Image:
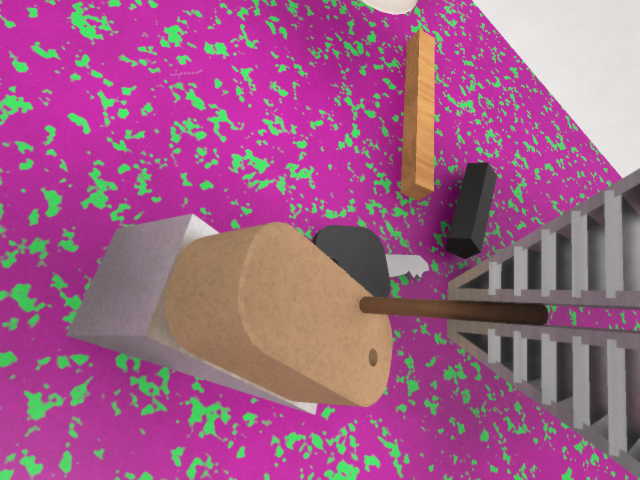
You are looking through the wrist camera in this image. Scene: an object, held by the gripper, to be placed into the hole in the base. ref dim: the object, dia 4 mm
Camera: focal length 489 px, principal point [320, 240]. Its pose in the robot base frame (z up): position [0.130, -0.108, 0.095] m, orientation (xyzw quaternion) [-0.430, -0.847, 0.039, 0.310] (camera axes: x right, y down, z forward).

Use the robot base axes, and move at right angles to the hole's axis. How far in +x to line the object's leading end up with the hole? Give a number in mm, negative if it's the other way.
7.0
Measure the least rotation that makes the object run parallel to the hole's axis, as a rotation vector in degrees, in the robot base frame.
[7, -1, 2]
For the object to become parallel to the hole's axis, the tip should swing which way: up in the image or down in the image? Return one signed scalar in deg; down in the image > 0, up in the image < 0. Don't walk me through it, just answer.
6
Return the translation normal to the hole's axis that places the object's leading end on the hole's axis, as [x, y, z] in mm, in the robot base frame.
[7.0, 10.7, -3.9]
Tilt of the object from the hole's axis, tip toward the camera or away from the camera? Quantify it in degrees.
toward, 4 degrees
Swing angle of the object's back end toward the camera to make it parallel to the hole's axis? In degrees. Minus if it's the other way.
4
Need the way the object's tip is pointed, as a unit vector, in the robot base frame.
[0.08, -0.52, -0.85]
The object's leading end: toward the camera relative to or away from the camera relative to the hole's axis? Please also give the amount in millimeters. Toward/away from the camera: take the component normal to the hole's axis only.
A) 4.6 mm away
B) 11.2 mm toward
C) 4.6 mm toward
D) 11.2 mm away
C
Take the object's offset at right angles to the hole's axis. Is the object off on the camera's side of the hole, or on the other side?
the camera's side
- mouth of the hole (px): [373, 357]
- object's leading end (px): [361, 304]
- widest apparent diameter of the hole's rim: 18 px
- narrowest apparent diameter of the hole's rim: 9 px
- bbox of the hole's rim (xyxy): [368, 348, 377, 366]
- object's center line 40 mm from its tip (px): [544, 314]
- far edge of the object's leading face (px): [364, 304]
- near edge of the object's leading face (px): [359, 304]
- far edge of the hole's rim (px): [377, 356]
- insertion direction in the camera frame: [-0.80, 0.13, 0.58]
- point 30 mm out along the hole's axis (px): [499, 358]
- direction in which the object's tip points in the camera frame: [-0.84, 0.02, 0.54]
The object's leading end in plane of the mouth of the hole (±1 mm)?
yes
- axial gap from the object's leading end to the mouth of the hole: 0.3 mm
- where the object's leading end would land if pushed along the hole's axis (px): [360, 304]
